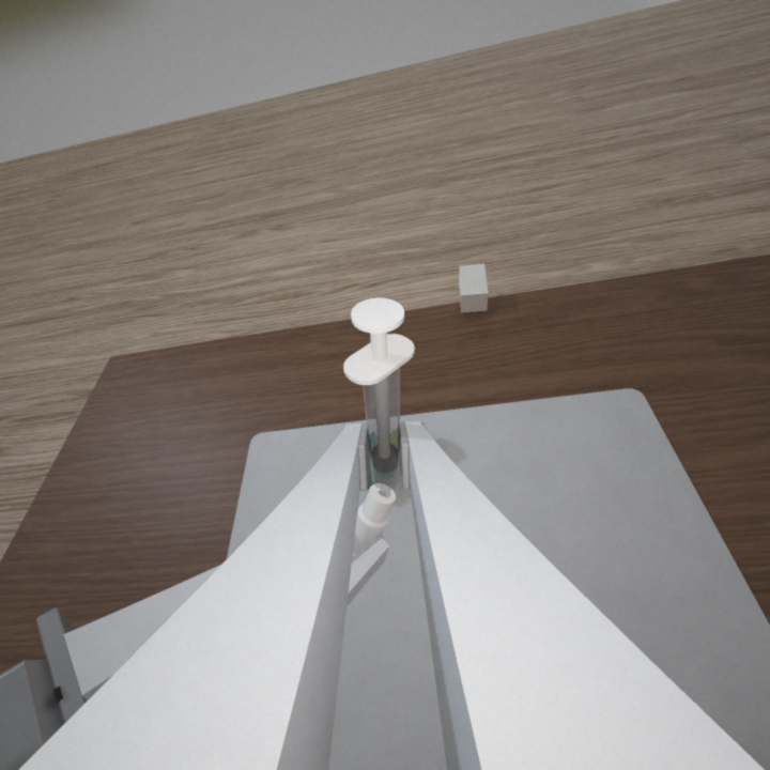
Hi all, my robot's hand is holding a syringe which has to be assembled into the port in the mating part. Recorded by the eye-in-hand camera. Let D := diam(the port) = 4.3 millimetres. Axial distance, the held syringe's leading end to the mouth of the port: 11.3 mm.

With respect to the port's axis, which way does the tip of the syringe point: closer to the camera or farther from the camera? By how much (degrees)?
farther, 25°
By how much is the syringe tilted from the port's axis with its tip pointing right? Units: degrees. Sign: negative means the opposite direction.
13
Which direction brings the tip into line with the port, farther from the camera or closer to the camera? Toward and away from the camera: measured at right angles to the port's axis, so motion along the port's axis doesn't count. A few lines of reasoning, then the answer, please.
Tip at (386, 495), port at (382, 493)
Gap along the axis ≈ 11.3 mm
Pushed straight in, it lands at (378, 513)
Its miss has a component of 19.6 px closer to the camera
Scale that way ≈ 1.41 px/mm
Offset = 19.6 / 1.41 = 13.9 mm
So: farther
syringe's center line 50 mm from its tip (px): (383, 426)
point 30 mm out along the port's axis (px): (403, 446)
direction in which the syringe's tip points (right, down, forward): [0.03, 0.70, 0.71]
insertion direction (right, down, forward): [-0.33, 0.85, 0.41]
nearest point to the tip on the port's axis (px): (390, 476)
